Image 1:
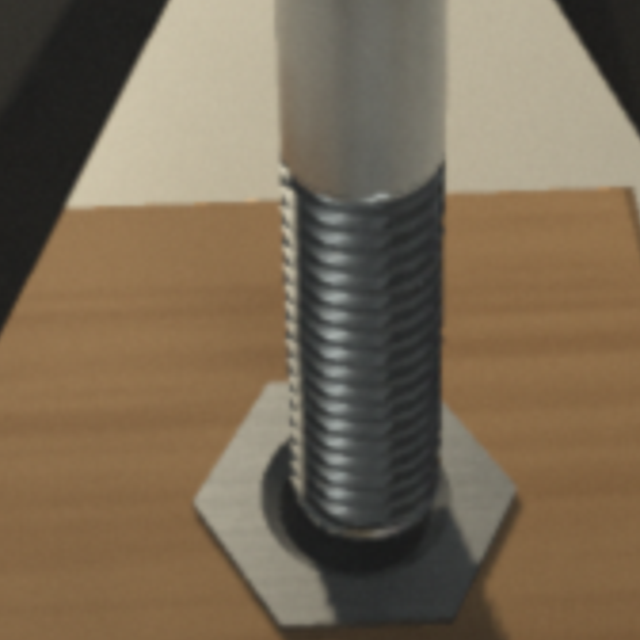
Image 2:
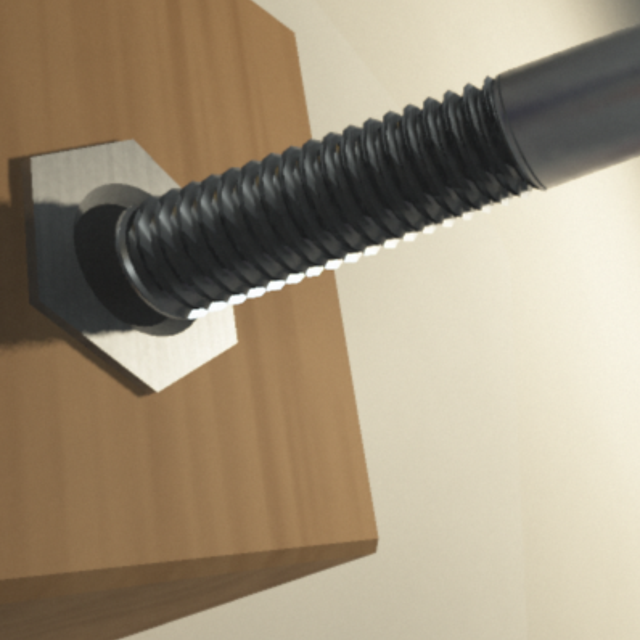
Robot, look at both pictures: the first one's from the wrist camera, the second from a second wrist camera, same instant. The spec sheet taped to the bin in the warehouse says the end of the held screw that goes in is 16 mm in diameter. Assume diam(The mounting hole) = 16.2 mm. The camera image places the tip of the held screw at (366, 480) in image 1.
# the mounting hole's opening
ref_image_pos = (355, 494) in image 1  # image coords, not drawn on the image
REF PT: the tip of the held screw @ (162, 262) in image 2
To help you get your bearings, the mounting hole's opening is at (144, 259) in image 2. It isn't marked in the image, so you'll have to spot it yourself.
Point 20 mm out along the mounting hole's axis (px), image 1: (359, 369)
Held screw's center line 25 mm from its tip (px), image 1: (364, 313)
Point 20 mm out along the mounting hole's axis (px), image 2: (293, 207)
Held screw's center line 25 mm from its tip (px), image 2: (351, 194)
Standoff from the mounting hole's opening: 2.2 mm
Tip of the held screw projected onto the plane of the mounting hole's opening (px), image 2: (145, 268)
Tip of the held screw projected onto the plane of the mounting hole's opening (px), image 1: (366, 493)
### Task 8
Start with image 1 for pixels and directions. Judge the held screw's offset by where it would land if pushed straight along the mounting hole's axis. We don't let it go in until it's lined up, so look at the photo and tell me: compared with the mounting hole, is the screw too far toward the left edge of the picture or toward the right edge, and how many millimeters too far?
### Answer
Toward the right edge, 1.1 mm
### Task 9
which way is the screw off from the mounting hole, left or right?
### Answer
right
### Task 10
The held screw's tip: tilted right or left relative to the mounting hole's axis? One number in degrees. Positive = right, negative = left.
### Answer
+1.8
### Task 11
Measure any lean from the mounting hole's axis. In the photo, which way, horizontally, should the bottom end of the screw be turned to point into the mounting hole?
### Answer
Left
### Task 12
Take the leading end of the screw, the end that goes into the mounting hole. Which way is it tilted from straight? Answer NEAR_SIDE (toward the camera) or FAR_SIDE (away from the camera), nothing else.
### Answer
NEAR_SIDE
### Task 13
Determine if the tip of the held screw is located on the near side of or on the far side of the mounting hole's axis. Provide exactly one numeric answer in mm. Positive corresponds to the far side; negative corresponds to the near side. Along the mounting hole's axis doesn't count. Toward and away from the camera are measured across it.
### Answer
+0.2
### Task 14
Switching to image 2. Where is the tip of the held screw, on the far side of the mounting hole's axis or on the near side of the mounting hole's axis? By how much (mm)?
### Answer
Near side, 0.5 mm
